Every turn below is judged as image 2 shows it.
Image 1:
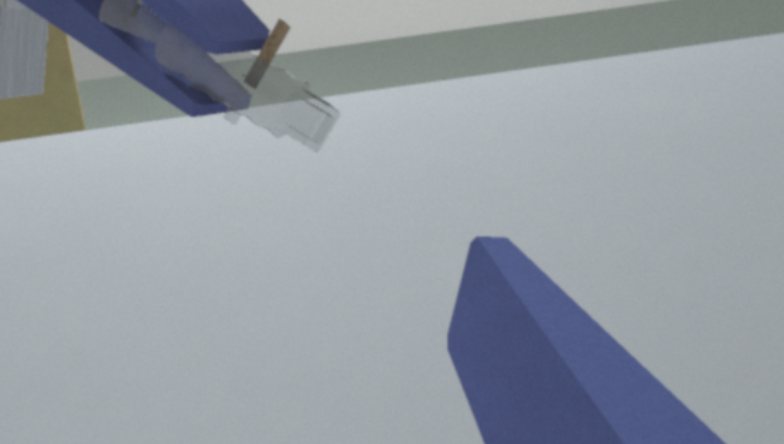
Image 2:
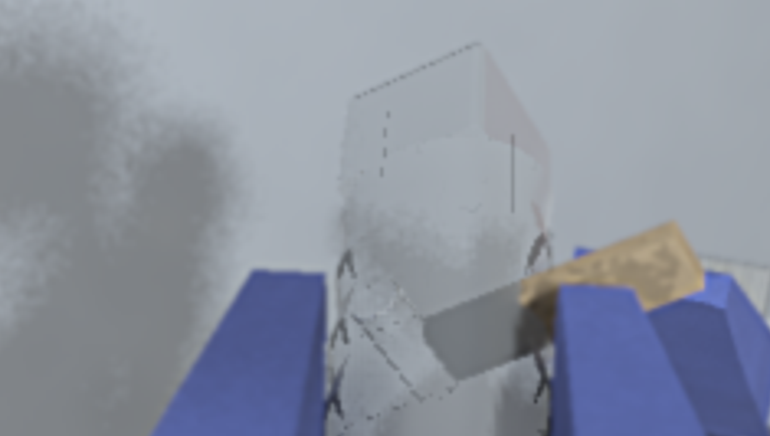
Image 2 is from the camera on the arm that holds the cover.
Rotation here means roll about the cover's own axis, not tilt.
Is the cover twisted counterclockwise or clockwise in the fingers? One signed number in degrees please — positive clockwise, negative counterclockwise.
-31.2

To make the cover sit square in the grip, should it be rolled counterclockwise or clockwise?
Clockwise
